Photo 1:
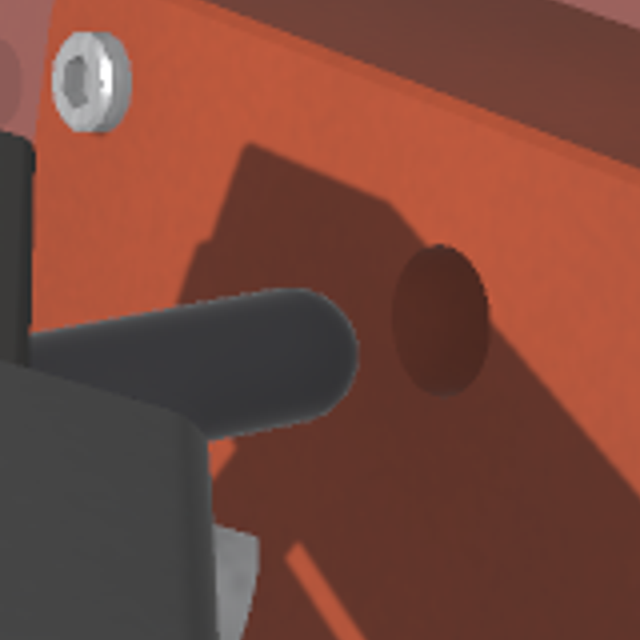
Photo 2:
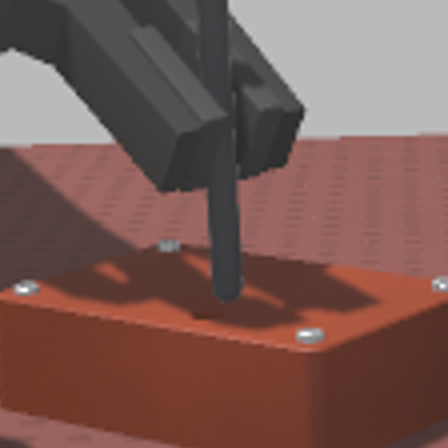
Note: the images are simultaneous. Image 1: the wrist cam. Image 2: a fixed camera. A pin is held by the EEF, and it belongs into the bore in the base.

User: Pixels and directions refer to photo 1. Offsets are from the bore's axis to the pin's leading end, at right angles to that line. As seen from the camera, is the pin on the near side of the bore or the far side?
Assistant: far

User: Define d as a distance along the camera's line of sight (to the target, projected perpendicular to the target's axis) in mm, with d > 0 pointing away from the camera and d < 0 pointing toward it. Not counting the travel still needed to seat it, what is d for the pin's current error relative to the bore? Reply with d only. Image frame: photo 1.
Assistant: 3.9

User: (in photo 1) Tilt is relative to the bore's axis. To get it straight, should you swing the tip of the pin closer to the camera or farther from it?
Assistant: closer

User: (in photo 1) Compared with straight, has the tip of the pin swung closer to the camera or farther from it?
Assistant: farther

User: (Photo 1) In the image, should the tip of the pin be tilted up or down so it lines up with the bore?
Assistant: down

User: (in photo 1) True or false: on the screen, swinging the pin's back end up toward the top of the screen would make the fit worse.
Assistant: False
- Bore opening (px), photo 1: [440, 320]
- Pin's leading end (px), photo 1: [339, 345]
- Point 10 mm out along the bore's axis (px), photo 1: [259, 331]
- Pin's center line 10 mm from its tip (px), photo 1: [166, 379]
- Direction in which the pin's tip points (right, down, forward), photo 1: [0.76, -0.14, 0.63]
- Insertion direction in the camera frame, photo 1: [0.81, -0.05, 0.59]
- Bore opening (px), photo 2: [207, 315]
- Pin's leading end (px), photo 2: [228, 302]
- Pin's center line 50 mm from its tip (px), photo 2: [213, 35]
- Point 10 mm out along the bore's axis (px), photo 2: [205, 263]
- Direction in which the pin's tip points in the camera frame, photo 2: [0.06, 1.00, 0.00]
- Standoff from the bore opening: 2.6 mm
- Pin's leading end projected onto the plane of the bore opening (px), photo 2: [229, 315]
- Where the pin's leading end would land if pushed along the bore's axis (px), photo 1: [384, 342]

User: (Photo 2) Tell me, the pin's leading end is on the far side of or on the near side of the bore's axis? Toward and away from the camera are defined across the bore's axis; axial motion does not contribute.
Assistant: Near side

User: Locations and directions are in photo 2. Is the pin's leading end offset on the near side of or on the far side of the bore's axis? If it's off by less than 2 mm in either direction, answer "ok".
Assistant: ok
